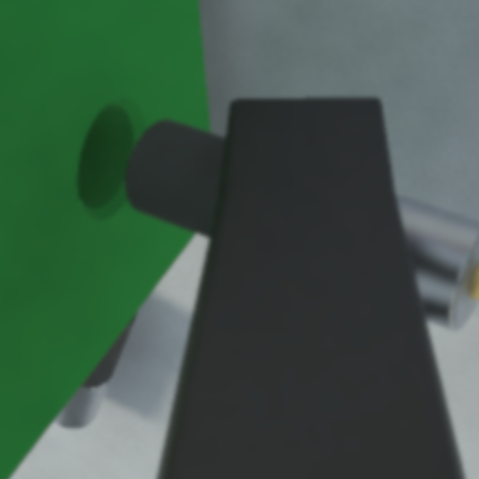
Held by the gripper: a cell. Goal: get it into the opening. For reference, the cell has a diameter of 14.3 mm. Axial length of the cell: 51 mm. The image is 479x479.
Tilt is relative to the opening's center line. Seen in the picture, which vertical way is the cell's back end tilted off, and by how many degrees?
Down, 5°
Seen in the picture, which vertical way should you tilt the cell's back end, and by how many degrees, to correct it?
Up, 5°
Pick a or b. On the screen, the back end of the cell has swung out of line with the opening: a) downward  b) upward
a
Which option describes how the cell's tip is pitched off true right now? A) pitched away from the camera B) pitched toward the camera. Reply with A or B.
A
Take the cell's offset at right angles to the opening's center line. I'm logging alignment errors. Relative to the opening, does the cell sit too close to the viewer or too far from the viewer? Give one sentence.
It sits too close to the viewer.
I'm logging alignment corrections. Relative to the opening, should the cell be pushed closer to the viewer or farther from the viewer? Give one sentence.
It should be pushed farther from the viewer.
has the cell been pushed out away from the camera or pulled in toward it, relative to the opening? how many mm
pulled in toward the camera, 1.6 mm
